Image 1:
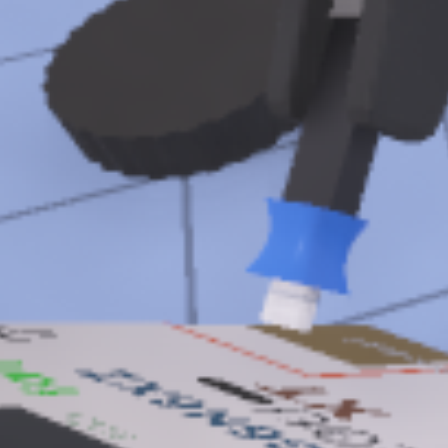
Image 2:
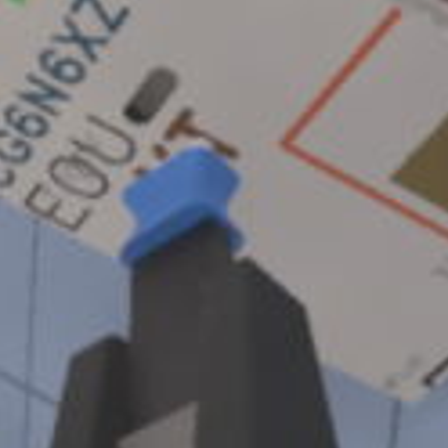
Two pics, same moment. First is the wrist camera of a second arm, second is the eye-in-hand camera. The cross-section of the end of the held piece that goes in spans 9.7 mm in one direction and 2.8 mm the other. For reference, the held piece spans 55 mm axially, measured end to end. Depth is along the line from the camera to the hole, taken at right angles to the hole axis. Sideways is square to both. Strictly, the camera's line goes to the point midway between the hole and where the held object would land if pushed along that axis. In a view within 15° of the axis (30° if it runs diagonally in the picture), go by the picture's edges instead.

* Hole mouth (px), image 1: (235, 390)
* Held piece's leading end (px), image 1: (284, 326)
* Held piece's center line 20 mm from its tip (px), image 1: (324, 186)
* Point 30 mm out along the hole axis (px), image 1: (297, 173)
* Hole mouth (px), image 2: (150, 96)
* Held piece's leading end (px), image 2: (180, 159)
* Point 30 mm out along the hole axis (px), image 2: (105, 255)
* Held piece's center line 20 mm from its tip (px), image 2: (181, 268)
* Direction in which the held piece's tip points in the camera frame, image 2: [0.00, -0.54, 0.84]
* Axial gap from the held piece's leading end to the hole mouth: 8.8 mm
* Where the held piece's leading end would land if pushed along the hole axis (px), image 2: (190, 116)
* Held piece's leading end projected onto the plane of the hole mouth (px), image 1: (267, 387)

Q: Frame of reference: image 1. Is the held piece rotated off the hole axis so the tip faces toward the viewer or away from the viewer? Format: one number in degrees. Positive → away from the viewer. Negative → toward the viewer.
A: -9

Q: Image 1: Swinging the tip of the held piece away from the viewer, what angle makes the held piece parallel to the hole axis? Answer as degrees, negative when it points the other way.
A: +9

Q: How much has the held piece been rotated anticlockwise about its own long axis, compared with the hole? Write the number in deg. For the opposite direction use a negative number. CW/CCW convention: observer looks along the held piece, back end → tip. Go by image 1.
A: -20

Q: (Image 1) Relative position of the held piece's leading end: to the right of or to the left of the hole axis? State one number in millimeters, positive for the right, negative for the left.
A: +3.6

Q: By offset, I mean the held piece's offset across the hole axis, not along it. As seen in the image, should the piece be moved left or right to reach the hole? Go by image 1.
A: Left

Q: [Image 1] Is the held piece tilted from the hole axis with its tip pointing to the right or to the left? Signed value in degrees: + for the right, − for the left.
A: 0

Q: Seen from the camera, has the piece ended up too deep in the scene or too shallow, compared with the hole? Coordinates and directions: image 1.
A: Too deep

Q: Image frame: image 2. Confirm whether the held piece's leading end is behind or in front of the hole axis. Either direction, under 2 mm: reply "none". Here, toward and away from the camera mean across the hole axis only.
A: none

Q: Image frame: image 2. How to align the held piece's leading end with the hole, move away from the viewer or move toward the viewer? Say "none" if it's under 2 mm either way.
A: none
